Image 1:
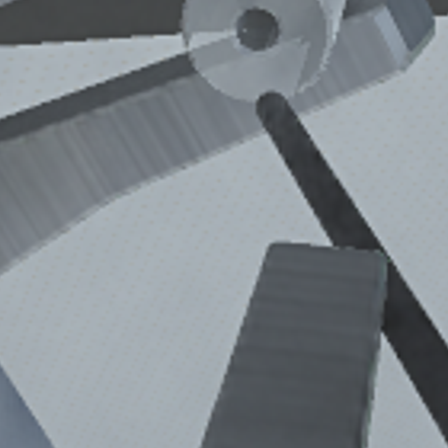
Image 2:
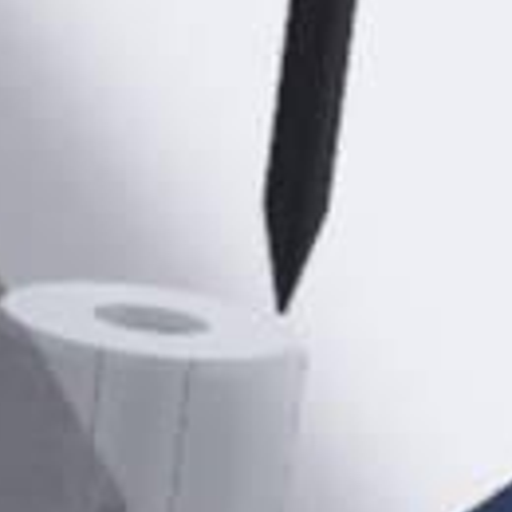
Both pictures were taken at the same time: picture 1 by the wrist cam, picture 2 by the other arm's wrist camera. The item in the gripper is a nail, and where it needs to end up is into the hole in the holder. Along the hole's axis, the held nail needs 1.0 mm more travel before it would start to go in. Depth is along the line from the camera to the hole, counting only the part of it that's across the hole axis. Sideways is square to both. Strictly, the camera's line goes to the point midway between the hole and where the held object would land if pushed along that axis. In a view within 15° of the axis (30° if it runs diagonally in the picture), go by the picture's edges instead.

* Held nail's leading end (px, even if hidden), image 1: (265, 97)
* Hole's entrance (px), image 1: (256, 31)
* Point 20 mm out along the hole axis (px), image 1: (215, 136)
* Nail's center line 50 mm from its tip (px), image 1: (408, 328)
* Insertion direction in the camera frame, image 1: [0.04, -0.49, 0.87]
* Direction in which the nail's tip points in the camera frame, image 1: [-0.21, -0.37, 0.90]
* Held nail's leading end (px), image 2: (281, 314)
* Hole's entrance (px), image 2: (150, 319)
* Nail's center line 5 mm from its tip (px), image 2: (302, 152)
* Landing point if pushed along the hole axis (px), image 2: (276, 345)
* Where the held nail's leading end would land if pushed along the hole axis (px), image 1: (267, 92)

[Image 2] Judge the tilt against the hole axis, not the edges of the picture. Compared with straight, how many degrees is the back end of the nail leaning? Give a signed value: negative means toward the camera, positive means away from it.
+16.2°

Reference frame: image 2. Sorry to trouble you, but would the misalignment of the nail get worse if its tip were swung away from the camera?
No

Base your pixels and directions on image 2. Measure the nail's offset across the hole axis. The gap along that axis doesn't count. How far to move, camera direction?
1.3 mm away from the camera.

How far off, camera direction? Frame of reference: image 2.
1.3 mm too close to the camera.

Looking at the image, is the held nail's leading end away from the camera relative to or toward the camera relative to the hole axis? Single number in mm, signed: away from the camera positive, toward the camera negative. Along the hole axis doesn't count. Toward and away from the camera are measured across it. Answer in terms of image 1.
3.8

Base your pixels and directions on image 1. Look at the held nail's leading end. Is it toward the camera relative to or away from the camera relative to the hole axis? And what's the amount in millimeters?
Away, 3.8 mm

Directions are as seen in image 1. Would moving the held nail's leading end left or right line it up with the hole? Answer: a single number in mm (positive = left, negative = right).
2.1

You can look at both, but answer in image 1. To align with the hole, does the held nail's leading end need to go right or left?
Left
